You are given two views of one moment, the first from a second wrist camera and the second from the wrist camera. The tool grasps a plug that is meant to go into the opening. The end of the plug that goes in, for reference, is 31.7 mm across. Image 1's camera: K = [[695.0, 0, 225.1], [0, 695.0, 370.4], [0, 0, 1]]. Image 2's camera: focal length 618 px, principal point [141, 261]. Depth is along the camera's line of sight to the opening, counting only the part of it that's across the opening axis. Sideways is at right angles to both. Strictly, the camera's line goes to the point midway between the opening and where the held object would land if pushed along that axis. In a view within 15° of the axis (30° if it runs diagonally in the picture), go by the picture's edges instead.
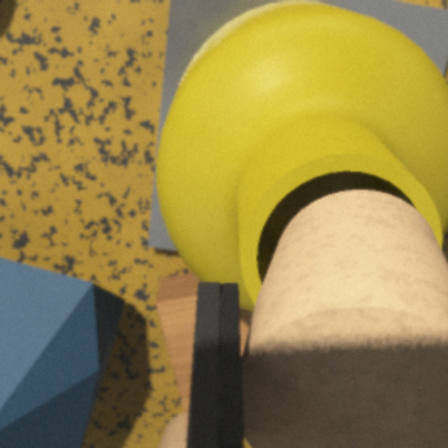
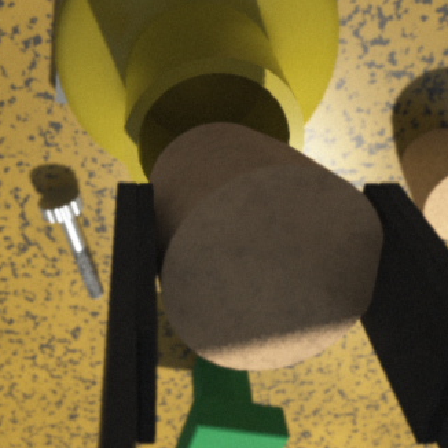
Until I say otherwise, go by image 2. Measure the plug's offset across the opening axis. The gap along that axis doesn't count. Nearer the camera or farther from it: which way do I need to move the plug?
Nearer the camera.
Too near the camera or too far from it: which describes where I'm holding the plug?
Too far from it.
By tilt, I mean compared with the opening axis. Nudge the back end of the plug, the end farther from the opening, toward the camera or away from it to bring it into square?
Away from it
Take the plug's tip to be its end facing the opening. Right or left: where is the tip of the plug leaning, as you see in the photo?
left
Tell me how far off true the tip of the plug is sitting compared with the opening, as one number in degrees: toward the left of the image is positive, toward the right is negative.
10.0°
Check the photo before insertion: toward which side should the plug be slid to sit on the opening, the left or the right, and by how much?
The right, 1.1 mm
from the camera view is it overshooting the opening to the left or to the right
to the left
